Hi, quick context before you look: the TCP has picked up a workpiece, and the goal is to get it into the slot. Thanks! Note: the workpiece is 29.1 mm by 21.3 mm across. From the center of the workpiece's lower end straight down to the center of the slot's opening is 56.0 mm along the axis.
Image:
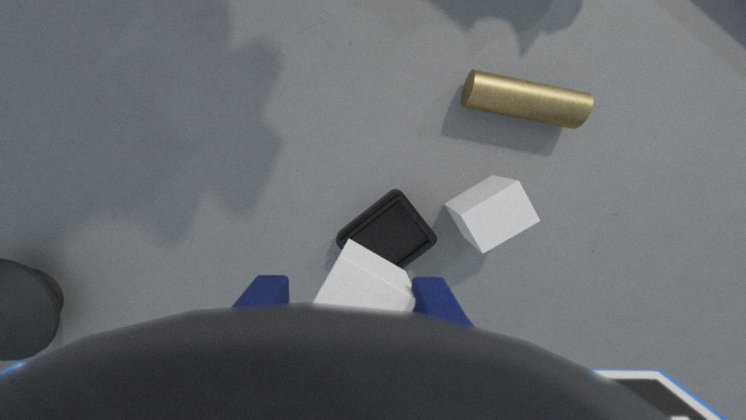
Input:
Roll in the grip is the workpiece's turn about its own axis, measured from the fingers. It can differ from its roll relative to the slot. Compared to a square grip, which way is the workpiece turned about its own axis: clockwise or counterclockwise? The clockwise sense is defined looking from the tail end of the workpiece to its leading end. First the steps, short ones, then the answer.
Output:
Across its leading end, its midline runs from (327, 276) to (383, 309)
Square in the fingers, that would run from (322, 292) to (387, 293)
So it's rolled about 29° clockwise
Final answer: Clockwise
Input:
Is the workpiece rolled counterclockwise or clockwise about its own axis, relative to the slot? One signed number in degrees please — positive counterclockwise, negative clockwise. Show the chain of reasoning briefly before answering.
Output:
Across its leading end, its midline runs from (327, 276) to (383, 309)
Matched to the slot, that would run from (334, 267) to (375, 318)
So it's rolled about 22° counterclockwise
Final answer: 22
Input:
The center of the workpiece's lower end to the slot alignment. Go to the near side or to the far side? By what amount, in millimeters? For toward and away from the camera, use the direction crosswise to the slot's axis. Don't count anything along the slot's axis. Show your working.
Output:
Leading end at (355, 292), slot at (387, 243)
Gap along the axis ≈ 56.0 mm
Pushed straight in, it lands at (358, 242)
Its miss has a component of 3.1 px to the near side
Scale that way ≈ 1.92 px/mm
Offset = 3.1 / 1.92 = 1.6 mm
Final answer: Far side, 1.6 mm
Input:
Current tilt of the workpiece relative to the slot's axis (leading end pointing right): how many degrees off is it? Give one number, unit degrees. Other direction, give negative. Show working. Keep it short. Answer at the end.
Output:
Leading end at (355, 292)
10 mm back along its center line: (353, 303)
If it were straight, that would be at (354, 307)
The difference has a component of 0.3 px left
At about 3.36 px/mm, that's 0.3 / 3.36 = 0.1 mm
Its tail end leans asin(0.1 / 10) = 1° that way, so its leading end points right
Final answer: 1
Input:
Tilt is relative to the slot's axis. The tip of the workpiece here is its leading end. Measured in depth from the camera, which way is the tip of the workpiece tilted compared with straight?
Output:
Away from the camera
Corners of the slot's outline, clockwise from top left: (345, 244), (398, 202), (429, 242), (376, 281)
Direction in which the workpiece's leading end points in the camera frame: [0.03, -0.03, 1.00]
